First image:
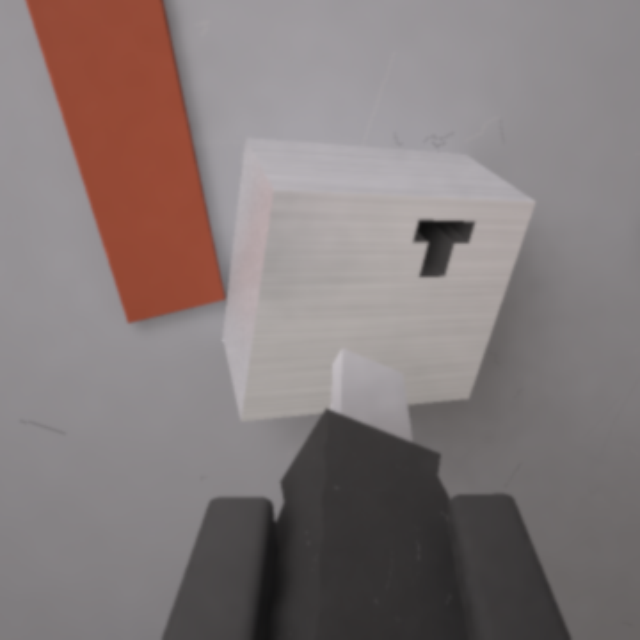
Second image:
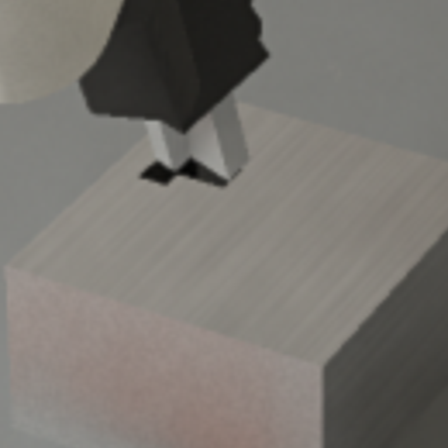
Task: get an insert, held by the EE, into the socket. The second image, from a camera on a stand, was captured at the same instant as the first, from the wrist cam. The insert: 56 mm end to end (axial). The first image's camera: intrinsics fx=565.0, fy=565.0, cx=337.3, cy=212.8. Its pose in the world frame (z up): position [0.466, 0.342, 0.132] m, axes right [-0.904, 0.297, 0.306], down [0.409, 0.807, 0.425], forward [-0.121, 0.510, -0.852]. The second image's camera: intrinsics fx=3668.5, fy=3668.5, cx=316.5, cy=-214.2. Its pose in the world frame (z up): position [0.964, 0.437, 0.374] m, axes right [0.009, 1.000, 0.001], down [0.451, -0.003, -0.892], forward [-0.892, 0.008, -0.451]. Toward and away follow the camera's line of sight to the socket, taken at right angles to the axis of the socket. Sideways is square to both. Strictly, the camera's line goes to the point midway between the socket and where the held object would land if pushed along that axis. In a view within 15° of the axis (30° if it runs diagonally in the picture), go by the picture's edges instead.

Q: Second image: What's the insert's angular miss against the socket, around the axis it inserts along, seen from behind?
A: 16 degrees clockwise
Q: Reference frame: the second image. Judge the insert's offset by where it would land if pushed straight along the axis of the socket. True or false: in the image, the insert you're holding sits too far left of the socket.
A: False
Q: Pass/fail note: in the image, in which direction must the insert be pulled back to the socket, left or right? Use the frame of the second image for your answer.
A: Left
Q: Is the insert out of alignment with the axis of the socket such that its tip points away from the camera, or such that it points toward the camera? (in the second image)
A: away
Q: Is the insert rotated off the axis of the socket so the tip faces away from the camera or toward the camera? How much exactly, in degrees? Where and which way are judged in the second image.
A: away, 16°
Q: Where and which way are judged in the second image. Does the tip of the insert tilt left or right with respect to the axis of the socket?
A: right
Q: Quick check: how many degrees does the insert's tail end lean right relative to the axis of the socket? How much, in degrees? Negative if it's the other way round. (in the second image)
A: -10
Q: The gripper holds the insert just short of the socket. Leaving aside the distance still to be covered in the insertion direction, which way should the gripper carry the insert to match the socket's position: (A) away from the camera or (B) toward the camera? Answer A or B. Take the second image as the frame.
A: A
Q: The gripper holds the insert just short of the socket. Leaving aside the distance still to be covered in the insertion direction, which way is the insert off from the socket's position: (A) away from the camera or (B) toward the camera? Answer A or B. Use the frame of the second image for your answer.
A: B
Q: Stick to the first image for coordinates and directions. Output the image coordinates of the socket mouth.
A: (439, 249)
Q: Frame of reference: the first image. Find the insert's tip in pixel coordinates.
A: (357, 383)
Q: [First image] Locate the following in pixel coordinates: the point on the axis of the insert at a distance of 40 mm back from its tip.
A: (362, 595)
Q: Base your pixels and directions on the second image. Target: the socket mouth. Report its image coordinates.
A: (196, 167)
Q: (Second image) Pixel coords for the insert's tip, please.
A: (211, 154)
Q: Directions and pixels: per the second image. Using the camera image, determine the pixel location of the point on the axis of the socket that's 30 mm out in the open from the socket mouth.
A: (193, 16)
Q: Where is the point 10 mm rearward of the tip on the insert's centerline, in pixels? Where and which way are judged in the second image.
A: (200, 113)
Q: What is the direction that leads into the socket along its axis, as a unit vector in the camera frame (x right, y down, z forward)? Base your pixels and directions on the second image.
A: [0.00, 0.89, 0.45]
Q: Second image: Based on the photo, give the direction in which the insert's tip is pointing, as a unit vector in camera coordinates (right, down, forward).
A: [0.16, 0.72, 0.68]
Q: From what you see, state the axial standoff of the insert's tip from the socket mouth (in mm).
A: 21.9 mm
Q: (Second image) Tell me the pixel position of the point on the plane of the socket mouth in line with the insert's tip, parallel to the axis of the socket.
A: (213, 267)
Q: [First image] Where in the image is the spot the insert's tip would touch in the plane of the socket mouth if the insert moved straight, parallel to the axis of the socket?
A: (324, 317)
